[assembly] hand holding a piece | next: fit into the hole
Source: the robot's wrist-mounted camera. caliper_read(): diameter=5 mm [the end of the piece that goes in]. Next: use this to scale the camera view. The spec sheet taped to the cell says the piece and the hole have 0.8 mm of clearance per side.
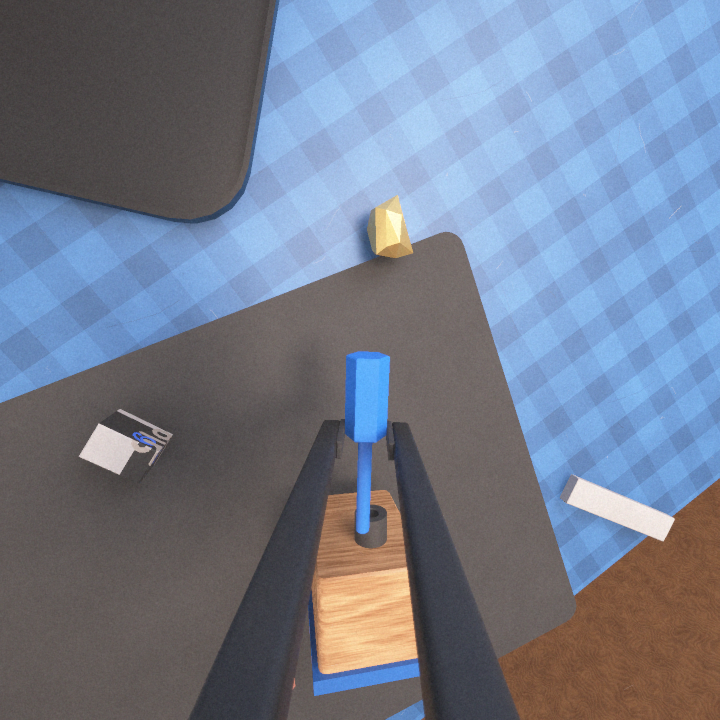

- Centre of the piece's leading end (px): (362, 531)
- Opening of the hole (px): (370, 512)
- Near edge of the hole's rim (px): (370, 517)
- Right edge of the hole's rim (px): (378, 512)
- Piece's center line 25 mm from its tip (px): (364, 468)
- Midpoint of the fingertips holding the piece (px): (365, 427)
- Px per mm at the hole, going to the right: 2.4
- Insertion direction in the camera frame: [0.00, 0.99, 0.15]
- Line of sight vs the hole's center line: 60.1°
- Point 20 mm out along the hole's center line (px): (370, 466)
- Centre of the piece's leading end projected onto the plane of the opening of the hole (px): (362, 535)
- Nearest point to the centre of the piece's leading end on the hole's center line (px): (370, 509)

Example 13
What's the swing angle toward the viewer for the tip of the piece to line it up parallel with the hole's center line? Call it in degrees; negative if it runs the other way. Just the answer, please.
3.3

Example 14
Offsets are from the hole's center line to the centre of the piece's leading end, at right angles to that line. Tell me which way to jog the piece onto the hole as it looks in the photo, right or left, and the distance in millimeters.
Right, 3 millimeters

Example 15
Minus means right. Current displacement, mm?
3 mm

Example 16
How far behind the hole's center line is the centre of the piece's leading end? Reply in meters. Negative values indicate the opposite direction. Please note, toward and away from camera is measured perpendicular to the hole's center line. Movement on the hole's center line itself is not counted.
-0.015

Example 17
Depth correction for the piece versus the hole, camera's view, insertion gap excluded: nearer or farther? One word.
farther

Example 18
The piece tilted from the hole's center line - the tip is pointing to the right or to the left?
Left

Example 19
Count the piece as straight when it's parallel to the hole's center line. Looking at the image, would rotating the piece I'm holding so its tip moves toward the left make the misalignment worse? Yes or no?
Yes

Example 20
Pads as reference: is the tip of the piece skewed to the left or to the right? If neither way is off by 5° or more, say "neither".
neither
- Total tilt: 3.8°
